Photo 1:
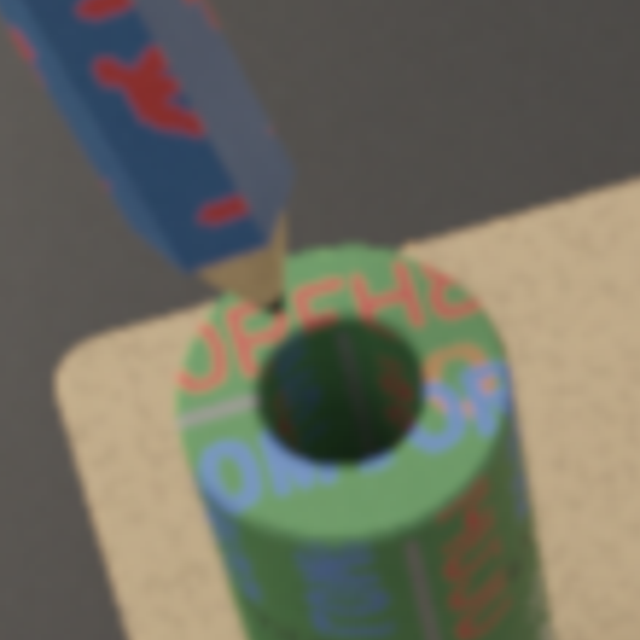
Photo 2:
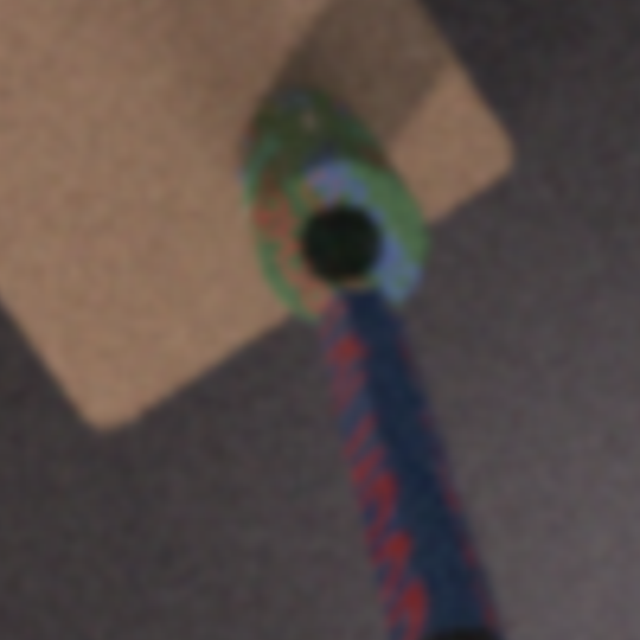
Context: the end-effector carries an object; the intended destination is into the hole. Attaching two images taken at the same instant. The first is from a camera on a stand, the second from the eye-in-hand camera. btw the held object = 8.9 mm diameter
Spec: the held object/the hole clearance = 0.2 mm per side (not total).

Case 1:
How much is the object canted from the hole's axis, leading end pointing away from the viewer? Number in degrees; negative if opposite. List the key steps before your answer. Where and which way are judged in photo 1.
Leading end at (276, 310)
20 mm back along its center line: (153, 95)
If it were straight, that would be at (220, 100)
The difference has a component of 23.7 px away from the viewer
At about 17.41 px/mm, that's 23.7 / 17.41 = 1.4 mm
Its rear end leans asin(1.4 / 20) = 4° that way, so its leading end points toward the viewer
Answer: -4

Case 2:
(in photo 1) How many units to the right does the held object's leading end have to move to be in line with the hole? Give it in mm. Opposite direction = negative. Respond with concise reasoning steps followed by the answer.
Leading end at (276, 310), hole at (342, 391)
Gap along the axis ≈ 7.6 mm
Pushed straight in, it lands at (295, 381)
Its miss has a component of 43.5 px to the left
Scale that way ≈ 18.3 px/mm
Offset = 43.5 / 18.3 = 2.4 mm
Answer: 2.4

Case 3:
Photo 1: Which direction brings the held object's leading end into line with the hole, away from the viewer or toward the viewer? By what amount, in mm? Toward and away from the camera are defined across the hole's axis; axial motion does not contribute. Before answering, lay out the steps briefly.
Photo 1: leading end at (276, 310), hole at (342, 391)
Photo 2: leading end at (349, 282), hole at (342, 243)
Let g be the gap along the axis, d the offset away from photo 1's camera, and s the offset to the right in photo 1
s ≈ -2.4 mm
In photo 1 it looks 4.9 mm out along the axis: 0.5 g + 0.87 d + 0.01 s = 4.9
In photo 2 it looks -1.0 mm across the axis (right is positive): -0.99 d - 0.12 s = -1.0
Solving: g = 7.6 mm, d = 1.3 mm
Answer: Toward, 1.3 mm
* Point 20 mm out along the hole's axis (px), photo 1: (294, 195)
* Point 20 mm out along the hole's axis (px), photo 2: (359, 282)
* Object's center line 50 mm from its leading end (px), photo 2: (409, 499)
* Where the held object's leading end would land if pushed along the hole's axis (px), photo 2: (343, 268)

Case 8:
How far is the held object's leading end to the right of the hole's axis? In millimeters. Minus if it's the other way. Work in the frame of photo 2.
0.1
